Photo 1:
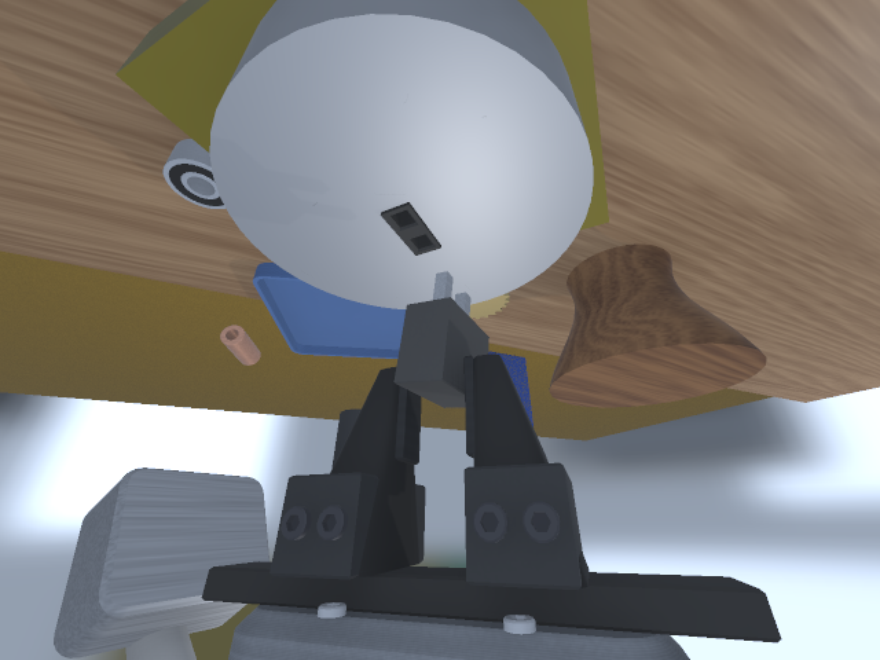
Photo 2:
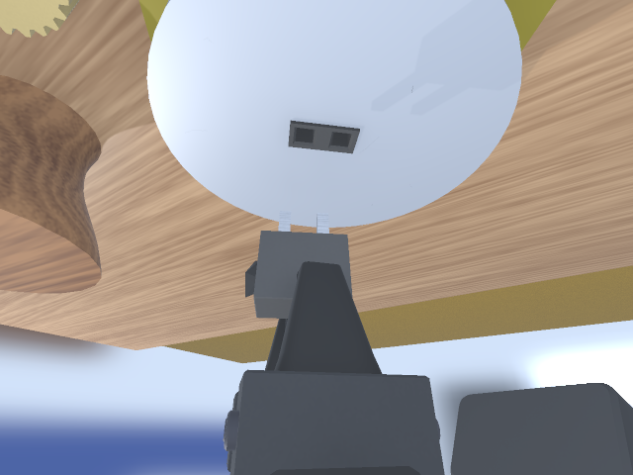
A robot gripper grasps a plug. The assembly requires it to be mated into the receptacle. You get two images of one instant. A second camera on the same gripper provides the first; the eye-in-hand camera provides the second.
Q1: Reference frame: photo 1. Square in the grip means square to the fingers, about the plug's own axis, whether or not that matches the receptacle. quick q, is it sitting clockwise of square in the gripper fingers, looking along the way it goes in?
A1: no
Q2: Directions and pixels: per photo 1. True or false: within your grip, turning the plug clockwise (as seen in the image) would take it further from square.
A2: False
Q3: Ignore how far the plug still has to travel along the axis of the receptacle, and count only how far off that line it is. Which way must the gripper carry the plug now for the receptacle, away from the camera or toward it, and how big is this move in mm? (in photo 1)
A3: Away from the camera, 2.1 mm.
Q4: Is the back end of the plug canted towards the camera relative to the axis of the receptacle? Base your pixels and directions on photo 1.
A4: No
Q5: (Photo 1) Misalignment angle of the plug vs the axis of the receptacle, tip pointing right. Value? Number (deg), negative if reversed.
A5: 6
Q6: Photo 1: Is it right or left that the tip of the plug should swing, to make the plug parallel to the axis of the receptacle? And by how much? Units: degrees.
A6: Left, 6 degrees
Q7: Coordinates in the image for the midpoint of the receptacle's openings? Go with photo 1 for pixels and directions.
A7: [412, 232]
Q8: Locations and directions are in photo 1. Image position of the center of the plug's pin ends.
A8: [454, 286]
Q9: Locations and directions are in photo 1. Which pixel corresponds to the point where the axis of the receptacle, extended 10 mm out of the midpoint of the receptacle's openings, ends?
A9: [411, 257]
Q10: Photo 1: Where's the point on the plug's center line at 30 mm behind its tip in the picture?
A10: [444, 386]
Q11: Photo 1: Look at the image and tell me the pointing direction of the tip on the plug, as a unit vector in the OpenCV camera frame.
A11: [0.09, -0.89, 0.44]
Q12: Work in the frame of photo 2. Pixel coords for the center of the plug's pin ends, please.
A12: [303, 215]
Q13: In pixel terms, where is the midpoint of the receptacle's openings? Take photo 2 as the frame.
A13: [323, 139]
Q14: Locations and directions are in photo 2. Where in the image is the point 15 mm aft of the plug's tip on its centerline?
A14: [303, 254]
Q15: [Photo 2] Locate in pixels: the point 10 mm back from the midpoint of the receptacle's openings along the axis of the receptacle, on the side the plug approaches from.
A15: [323, 162]
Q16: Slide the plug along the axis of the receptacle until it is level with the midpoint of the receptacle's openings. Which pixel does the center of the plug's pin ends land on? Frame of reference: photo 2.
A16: [305, 164]
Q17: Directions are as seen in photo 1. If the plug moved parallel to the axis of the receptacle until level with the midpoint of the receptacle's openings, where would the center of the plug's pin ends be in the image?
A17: [453, 229]
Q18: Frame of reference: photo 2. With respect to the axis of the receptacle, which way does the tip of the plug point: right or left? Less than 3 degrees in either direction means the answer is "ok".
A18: ok
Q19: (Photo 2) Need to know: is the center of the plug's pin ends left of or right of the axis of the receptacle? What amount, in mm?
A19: Left, 5.7 mm
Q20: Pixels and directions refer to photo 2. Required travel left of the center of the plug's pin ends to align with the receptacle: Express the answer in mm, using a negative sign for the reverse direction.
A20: -5.7
